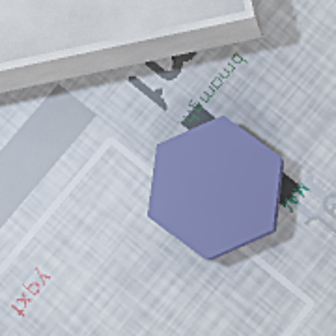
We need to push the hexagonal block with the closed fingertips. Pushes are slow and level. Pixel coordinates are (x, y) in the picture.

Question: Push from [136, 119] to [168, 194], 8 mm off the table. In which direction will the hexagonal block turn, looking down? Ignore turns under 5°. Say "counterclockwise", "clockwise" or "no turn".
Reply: counterclockwise

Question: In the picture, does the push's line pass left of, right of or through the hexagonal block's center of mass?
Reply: Left of it

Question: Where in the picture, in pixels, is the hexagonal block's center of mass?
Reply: [217, 188]

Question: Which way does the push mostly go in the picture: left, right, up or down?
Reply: down
